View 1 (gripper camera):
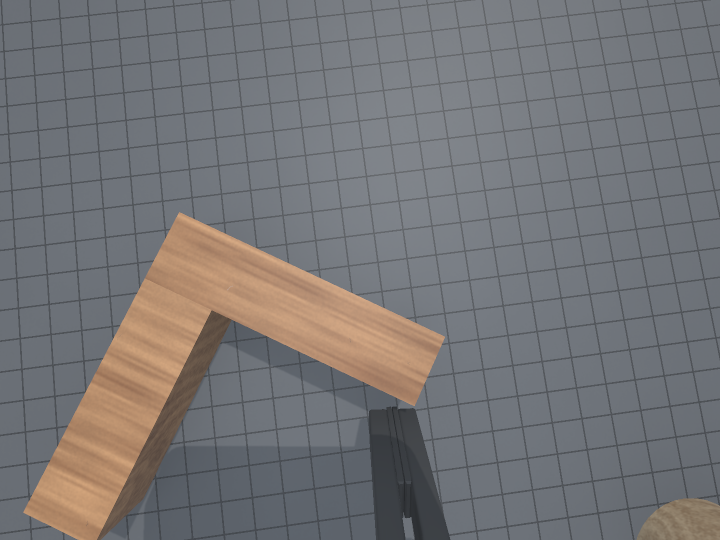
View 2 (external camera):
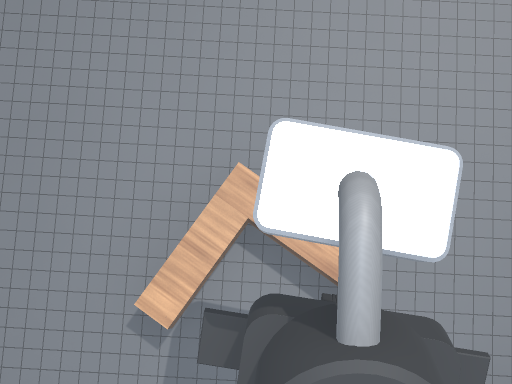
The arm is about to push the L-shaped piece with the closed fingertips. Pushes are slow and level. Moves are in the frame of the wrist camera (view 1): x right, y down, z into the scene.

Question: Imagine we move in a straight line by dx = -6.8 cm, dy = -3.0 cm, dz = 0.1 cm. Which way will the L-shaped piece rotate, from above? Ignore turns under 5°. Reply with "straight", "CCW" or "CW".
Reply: straight

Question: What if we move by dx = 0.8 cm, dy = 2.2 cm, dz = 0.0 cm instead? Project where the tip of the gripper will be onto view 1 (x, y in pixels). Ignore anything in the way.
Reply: (416, 492)

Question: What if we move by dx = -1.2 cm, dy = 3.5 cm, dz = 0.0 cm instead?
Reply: (352, 535)

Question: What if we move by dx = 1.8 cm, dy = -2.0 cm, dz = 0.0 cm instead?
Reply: (449, 355)
